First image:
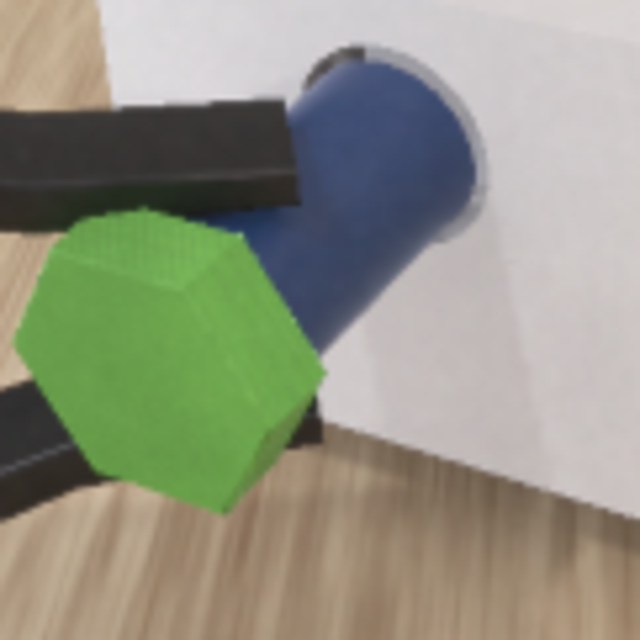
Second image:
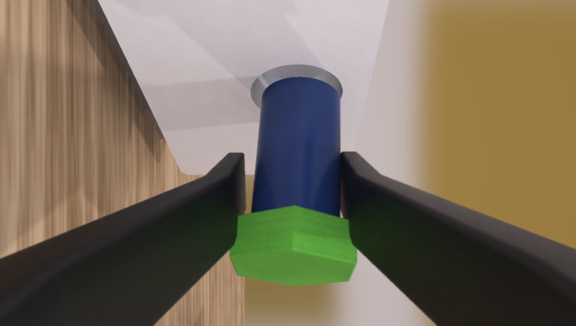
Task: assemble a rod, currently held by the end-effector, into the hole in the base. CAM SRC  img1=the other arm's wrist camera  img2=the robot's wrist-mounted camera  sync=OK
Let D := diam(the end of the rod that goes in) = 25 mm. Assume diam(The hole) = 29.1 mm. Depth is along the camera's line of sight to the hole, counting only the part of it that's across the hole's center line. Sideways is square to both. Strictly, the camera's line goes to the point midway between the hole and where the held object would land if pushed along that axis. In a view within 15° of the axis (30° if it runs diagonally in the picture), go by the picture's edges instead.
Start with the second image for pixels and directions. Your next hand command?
Tilt the rod's back end 3° right, pivoting on its tip. Shift the rod 1.4 mm left. Then slide it straight in.

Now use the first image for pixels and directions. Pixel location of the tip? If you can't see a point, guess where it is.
(391, 145)

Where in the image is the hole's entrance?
(391, 146)

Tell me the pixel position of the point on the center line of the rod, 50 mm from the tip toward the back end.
(158, 365)

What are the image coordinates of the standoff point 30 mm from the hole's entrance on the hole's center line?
(259, 258)

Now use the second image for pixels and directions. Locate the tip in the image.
(301, 101)

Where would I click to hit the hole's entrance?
(296, 93)

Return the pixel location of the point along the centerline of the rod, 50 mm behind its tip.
(293, 255)

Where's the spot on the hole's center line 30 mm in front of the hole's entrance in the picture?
(297, 179)

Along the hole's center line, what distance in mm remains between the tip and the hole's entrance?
2.0 mm

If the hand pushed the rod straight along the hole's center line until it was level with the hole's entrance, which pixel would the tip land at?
(301, 96)

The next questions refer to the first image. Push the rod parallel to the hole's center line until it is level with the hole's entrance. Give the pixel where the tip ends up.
(399, 138)

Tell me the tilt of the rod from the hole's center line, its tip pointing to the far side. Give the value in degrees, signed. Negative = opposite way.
-2

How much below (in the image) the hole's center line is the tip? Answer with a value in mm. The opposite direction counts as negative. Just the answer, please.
-0.1

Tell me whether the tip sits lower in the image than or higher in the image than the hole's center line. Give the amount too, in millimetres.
higher, 0.1 mm
